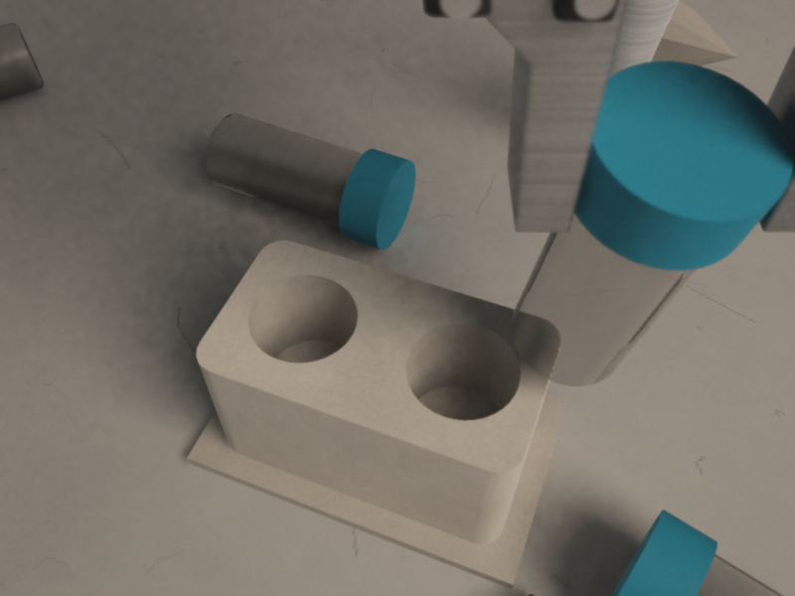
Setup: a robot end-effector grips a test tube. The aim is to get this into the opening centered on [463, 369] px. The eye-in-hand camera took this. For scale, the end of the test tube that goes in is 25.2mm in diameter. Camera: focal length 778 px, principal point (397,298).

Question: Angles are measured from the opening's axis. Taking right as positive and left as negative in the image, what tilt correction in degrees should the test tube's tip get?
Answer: 7.1°

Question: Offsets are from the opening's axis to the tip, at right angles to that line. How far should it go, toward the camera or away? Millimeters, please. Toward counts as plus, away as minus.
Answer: +7.4 mm

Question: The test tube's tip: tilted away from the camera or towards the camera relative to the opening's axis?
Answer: Away

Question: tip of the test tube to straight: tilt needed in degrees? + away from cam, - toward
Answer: -6.7°

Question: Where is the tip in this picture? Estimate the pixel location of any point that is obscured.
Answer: (566,334)

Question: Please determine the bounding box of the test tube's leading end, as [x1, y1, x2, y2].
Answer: [515, 289, 617, 382]

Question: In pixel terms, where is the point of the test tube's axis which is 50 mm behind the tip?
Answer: (652,197)

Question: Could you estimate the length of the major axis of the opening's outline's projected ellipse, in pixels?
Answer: 115 px

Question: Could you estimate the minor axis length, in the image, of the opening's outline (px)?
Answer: 96 px

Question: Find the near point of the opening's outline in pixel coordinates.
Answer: (450,418)

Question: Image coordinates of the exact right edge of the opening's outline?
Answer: (519,382)

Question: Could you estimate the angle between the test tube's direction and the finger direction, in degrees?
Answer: 9.8°

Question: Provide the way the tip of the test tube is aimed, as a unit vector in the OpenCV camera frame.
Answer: [-0.09, 0.49, 0.87]

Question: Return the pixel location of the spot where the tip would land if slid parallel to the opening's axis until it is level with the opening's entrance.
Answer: (558,363)
